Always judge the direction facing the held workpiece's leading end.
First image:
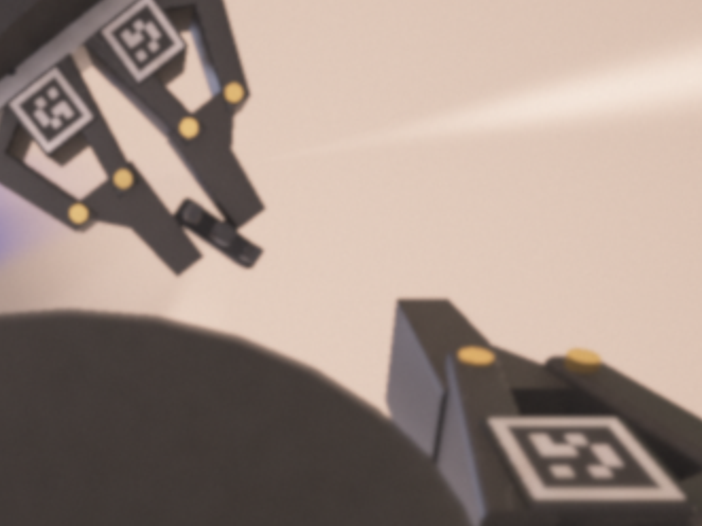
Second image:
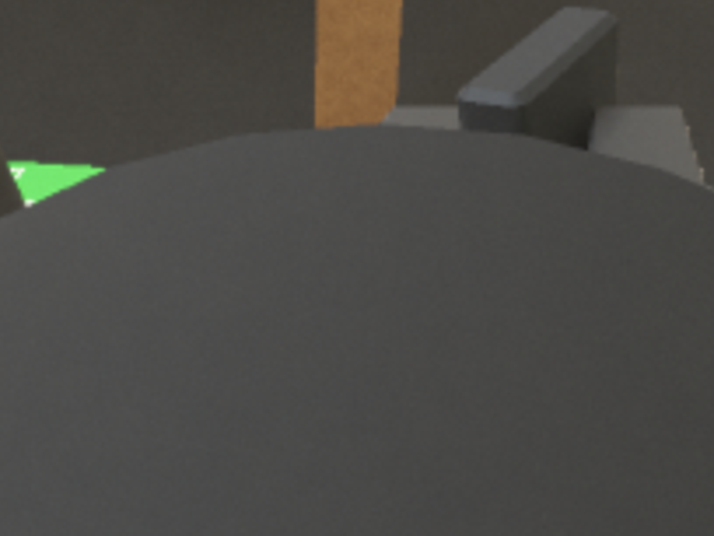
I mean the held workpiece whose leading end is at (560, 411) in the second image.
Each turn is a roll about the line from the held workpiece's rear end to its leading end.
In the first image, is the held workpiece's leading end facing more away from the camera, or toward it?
Toward
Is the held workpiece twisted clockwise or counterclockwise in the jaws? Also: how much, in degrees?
18.1° counterclockwise
